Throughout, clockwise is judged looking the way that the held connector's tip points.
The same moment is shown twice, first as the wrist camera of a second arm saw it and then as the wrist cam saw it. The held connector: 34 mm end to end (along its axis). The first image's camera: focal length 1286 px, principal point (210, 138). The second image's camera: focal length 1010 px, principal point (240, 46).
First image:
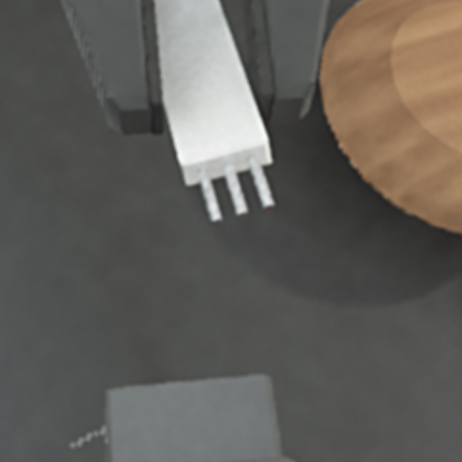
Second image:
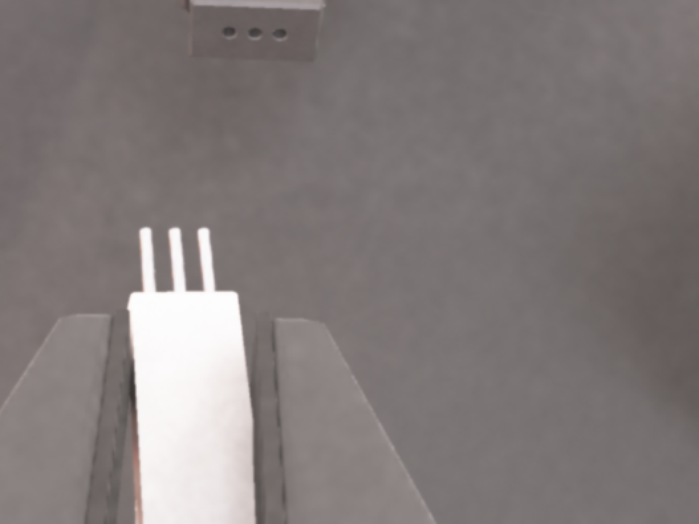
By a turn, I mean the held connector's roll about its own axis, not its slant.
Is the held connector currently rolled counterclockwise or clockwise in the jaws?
clockwise
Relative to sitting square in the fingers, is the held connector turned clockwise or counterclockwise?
clockwise
